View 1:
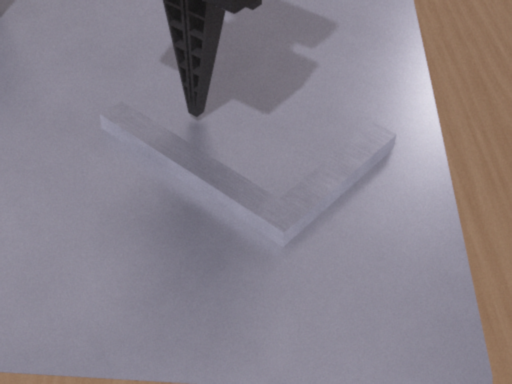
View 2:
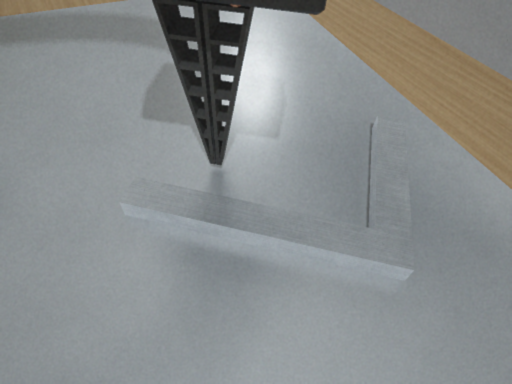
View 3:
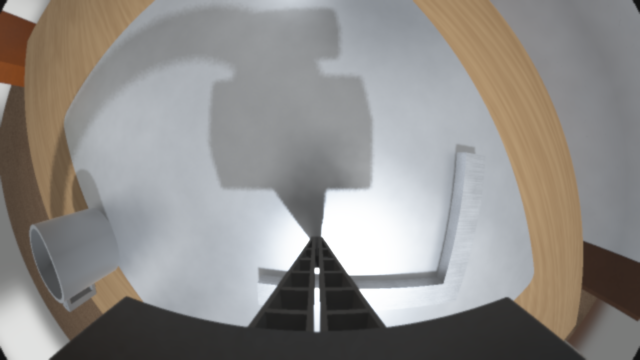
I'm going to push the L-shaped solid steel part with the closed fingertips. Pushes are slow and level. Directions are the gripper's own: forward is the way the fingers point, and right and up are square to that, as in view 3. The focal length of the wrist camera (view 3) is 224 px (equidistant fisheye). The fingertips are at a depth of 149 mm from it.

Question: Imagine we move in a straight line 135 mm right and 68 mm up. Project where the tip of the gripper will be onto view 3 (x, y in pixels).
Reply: [486, 148]

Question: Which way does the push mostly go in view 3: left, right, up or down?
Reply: right

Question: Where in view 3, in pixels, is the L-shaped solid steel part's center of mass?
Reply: [406, 268]

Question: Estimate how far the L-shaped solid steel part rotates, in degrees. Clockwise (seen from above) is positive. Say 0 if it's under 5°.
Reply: 11

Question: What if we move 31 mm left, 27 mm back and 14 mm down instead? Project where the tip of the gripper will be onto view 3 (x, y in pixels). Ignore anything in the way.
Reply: [265, 278]

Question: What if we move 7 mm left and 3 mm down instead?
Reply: [307, 246]

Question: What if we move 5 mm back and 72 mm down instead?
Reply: [317, 325]

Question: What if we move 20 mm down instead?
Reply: [317, 267]
